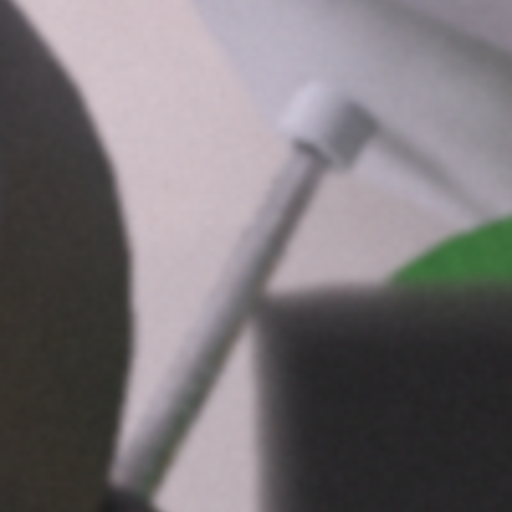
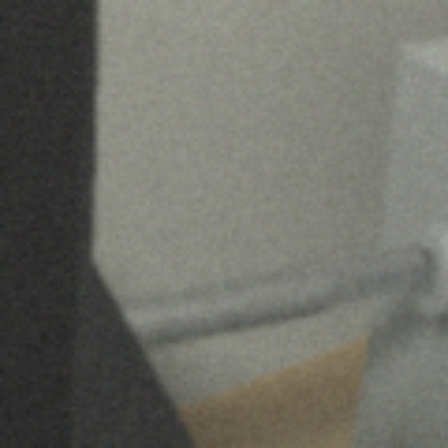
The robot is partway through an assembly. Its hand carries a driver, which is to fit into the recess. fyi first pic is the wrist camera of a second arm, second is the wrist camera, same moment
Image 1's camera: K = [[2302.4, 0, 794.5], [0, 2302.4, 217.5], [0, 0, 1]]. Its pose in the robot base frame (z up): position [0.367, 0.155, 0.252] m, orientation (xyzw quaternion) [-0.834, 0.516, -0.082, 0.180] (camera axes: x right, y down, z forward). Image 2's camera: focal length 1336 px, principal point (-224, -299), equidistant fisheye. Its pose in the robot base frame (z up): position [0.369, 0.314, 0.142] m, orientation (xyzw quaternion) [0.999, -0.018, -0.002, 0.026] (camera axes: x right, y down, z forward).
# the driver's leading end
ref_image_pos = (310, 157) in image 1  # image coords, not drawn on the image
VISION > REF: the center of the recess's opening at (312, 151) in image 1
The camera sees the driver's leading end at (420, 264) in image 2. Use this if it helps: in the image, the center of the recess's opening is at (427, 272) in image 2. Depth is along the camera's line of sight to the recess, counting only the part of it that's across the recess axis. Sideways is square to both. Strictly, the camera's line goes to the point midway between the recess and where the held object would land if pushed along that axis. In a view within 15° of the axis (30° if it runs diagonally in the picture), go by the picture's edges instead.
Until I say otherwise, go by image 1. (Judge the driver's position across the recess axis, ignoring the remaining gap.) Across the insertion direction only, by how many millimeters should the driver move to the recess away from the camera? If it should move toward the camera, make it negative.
-1.2 mm

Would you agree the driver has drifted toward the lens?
No

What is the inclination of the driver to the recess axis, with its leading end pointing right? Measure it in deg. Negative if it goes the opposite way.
-4

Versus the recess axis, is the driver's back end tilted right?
yes

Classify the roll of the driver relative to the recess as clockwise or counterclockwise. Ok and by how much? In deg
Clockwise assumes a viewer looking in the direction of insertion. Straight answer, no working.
counterclockwise, 3°

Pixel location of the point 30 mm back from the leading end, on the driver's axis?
(172, 414)

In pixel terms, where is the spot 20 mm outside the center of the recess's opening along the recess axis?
(208, 315)

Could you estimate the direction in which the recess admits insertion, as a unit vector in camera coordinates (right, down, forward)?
[0.46, -0.83, 0.32]

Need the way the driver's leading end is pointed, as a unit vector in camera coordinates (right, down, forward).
[0.39, -0.86, 0.33]

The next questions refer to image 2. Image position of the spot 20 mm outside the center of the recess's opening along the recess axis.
(229, 303)

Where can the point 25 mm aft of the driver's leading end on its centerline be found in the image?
(169, 318)

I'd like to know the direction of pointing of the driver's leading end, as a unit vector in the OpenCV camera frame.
[0.99, -0.11, -0.02]

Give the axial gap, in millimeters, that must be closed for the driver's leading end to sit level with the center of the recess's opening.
0.3 mm

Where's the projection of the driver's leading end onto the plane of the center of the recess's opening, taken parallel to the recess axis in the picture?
(422, 263)

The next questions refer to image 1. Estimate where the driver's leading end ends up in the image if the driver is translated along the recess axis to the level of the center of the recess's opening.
(312, 154)

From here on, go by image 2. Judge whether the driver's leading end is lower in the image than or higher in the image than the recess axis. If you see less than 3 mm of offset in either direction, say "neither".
neither

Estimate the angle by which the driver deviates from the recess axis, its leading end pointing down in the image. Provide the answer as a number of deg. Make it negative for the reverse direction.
-4

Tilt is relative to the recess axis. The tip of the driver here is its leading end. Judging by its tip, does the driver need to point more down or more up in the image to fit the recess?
down
